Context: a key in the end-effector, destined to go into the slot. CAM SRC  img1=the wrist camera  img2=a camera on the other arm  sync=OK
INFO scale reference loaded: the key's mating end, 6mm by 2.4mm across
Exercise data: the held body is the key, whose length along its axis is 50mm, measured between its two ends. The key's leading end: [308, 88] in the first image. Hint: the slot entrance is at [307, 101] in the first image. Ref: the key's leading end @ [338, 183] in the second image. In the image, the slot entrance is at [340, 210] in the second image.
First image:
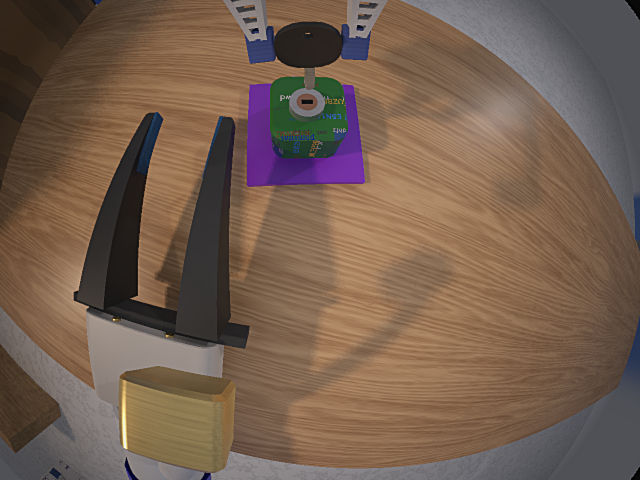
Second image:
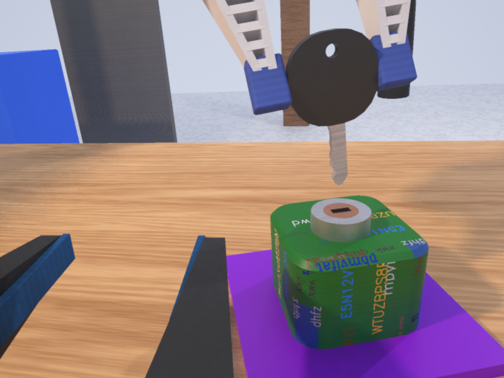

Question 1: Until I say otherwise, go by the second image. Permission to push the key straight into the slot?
Not yet. Swing the key's upper end 4° to the right and 5° further from the camera, pivoting on its tip. Shift the key 1.1 mm to the right and 3.5 mm nearer to the camera. Then slide it straight in.
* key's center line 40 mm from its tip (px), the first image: [308, 39]
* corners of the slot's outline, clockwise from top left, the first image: [301, 99], [312, 99], [313, 104], [301, 103]
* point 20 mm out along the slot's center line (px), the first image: [310, 81]
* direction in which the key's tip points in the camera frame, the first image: [0.00, -0.05, 1.00]
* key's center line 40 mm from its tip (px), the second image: [331, 64]
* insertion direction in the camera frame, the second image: [0.06, 0.92, 0.38]
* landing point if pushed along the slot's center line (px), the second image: [337, 205]
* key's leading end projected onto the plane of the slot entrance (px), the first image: [307, 96]
